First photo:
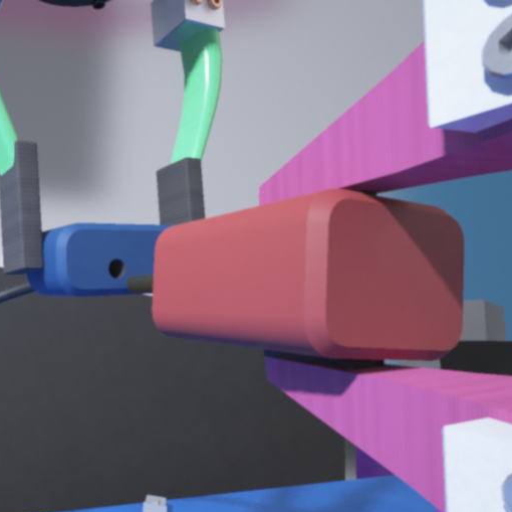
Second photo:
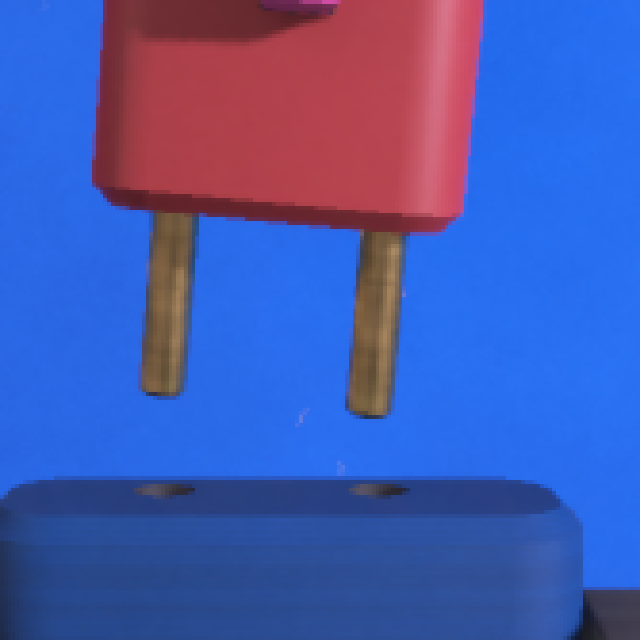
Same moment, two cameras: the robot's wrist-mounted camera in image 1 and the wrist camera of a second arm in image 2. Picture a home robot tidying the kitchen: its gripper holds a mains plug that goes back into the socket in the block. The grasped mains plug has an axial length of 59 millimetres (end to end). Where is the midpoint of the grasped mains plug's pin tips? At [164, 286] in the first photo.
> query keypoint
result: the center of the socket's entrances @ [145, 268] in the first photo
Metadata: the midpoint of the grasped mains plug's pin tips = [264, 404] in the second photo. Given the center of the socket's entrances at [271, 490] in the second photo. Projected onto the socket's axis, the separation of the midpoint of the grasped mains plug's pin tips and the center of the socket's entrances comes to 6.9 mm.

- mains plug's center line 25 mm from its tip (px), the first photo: [232, 284]
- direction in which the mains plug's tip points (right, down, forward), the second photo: [-0.08, 0.99, 0.15]
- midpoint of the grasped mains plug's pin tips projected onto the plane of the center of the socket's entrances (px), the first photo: [148, 286]

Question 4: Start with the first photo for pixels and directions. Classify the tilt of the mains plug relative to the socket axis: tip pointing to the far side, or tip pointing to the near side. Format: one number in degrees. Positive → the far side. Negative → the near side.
+5

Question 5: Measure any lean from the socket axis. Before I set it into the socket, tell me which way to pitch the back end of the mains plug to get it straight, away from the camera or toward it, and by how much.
Away from the camera by 5°

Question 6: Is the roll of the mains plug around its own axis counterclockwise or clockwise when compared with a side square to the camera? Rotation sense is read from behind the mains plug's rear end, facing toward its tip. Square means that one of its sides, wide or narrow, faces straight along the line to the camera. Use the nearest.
clockwise
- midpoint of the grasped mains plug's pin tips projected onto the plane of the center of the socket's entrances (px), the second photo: [264, 478]
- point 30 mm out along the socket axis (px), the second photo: [272, 154]
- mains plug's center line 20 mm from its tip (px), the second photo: [282, 188]

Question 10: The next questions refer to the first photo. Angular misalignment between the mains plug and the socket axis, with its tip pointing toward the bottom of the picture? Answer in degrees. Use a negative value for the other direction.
+1
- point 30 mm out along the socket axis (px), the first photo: [230, 263]

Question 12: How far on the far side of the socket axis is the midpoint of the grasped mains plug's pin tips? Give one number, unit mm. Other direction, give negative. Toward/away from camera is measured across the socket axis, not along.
+1

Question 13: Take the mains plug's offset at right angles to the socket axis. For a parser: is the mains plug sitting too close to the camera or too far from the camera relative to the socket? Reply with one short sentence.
It is too far from the camera.

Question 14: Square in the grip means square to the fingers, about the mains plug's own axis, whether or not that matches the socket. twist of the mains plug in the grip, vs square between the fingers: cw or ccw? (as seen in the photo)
cw

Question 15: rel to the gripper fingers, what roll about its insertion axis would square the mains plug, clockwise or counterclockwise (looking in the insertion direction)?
counterclockwise

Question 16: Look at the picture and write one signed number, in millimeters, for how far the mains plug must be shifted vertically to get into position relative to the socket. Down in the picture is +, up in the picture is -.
-5 mm

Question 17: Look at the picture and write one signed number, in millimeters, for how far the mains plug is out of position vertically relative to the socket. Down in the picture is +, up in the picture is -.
+5 mm

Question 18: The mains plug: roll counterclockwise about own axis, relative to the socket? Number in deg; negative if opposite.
-6

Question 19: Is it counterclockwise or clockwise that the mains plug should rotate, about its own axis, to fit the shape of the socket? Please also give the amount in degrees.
counterclockwise, 6°

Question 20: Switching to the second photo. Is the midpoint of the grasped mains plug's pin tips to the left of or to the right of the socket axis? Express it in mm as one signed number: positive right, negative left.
-1

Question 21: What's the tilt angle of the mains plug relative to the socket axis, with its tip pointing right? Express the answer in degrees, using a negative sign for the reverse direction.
-5

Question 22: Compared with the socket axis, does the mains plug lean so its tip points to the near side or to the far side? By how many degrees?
far side, 1°
